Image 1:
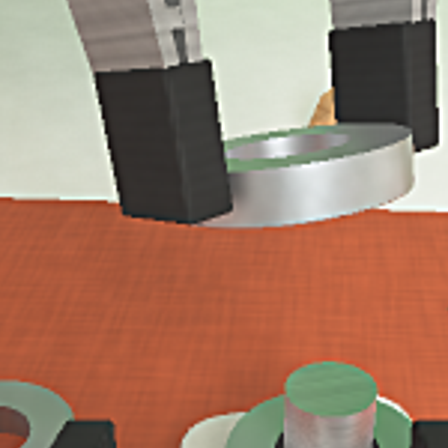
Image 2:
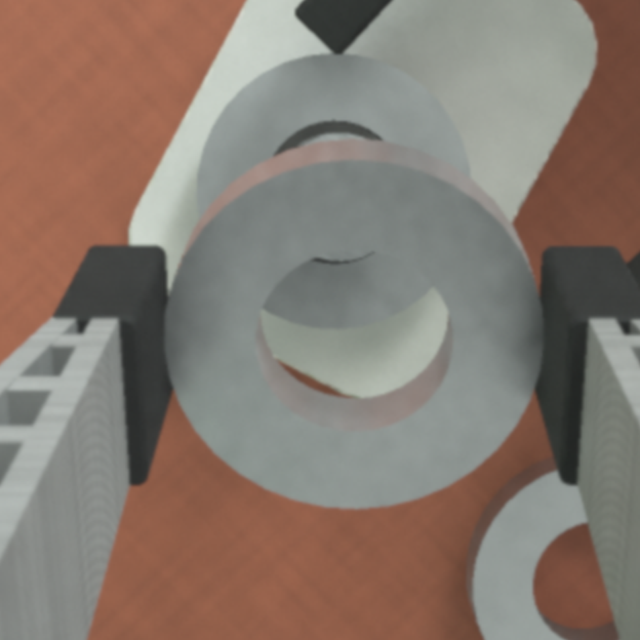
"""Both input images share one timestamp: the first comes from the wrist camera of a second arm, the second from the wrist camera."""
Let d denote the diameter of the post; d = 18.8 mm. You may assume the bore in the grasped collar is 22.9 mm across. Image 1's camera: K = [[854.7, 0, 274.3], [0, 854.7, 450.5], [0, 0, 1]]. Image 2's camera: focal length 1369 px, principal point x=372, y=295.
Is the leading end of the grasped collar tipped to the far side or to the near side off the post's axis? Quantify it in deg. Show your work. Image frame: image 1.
If it were straight, the grasped collar would be seen about 66° from end-on
It's seen about 79° from end-on
Its back end leans 79 - 66 = 13° to the far side, so its leading end points to the near side
So: near side, 13°

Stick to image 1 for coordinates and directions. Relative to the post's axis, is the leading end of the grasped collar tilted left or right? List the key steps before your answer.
Leading end at x=293, y=197
10 mm back along its center line: x=286, y=140
If it were straight, that would be at x=294, y=143
The difference has a component of 8.2 px left
At about 5.67 px/mm, that's 8.2 / 5.67 = 1.4 mm
Its back end leans asin(1.4 / 10) = 8° that way, so its leading end points right
So: right

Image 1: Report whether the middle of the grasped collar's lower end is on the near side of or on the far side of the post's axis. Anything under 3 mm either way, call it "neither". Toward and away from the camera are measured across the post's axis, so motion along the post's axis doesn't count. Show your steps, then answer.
Leading end at x=293, y=197, post at x=331, y=388
Gap along the axis ≈ 36.5 mm
Pushed straight on, it lands at x=289, y=362
Its miss has a component of 24.7 px to the far side
Scale that way ≈ 2.84 px/mm
Offset = 24.7 / 2.84 = 8.7 mm
So: far side
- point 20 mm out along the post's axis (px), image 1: x=336, y=302
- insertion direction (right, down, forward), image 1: [-0.01, 0.76, 0.65]
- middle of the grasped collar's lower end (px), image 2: x=354, y=313
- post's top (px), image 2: x=340, y=197
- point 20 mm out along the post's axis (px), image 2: x=348, y=204
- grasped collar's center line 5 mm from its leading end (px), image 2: x=354, y=329
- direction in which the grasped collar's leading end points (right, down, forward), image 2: [-0.01, -0.37, 0.93]
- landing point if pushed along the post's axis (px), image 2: x=338, y=281
